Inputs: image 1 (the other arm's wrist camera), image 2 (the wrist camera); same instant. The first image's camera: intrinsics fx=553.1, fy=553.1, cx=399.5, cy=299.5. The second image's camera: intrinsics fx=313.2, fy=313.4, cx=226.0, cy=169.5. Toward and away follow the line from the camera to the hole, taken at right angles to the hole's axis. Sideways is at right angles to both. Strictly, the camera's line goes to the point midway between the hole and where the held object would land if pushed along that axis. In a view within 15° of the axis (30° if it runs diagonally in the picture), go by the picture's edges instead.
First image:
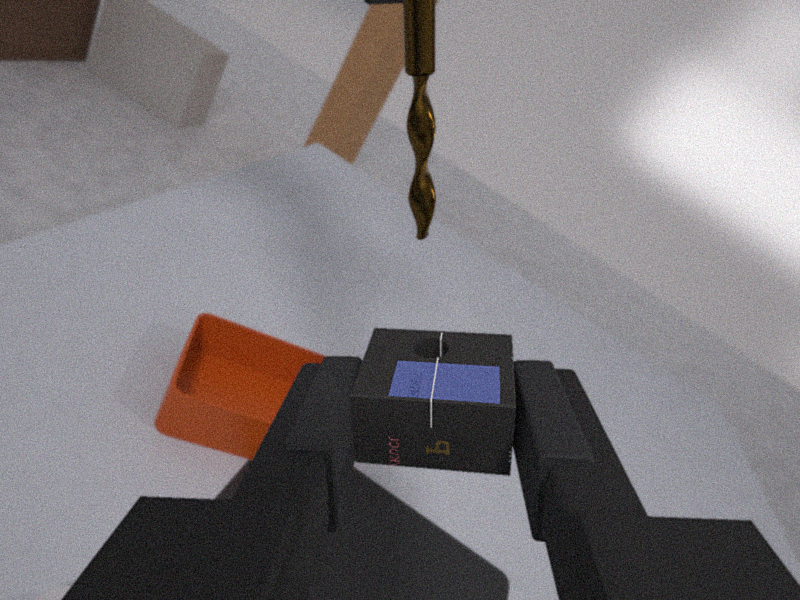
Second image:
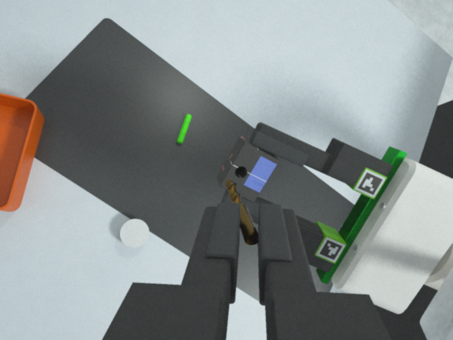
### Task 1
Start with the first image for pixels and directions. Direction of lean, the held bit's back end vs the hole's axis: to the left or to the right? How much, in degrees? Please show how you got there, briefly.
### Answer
Leading end at [422, 235]
30 mm back along its center line: [420, 96]
If it were straight, that would be at [420, 96]
The difference has a component of 0.0 px to the right
At about 4.92 px/mm, that's 0.0 / 4.92 = 0.0 mm
Its back end leans asin(0.0 / 30) = 0° that way
Final answer: 0 degrees

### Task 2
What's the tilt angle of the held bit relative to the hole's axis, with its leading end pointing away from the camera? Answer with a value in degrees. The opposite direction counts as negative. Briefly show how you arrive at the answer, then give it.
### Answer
If it were straight, the held bit would be seen about 68° from end-on
It's seen about 68° from end-on
Its back end leans 68 - 68 = 0°
Final answer: 0

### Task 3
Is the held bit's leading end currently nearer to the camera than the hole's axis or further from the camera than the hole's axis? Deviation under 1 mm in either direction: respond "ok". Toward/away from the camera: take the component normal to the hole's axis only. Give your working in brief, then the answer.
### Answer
The first image: leading end at [422, 235], hole at [431, 347]
The second image: leading end at [230, 182], hole at [241, 172]
Let g be the gap along the axis, d the offset away from the first image's camera, and s the offset to the right in the first image
s ≈ -1.7 mm
In the first image it looks 25.8 mm out along the axis: 0.84 g + 0.55 d = 25.8
In the second image it looks 2.7 mm out along the axis: 0.37 g - 0.7 d - 0.61 s = 2.7
Solving: g = 24.0 mm, d = 10.3 mm
Final answer: further

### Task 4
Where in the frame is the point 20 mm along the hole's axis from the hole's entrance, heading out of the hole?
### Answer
[430, 270]

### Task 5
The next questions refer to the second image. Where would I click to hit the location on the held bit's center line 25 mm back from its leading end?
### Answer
[237, 200]

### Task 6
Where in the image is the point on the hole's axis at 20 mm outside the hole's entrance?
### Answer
[246, 183]

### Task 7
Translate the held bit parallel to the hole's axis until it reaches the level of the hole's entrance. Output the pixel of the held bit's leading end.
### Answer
[225, 169]

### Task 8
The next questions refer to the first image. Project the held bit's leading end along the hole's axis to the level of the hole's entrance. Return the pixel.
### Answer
[423, 325]
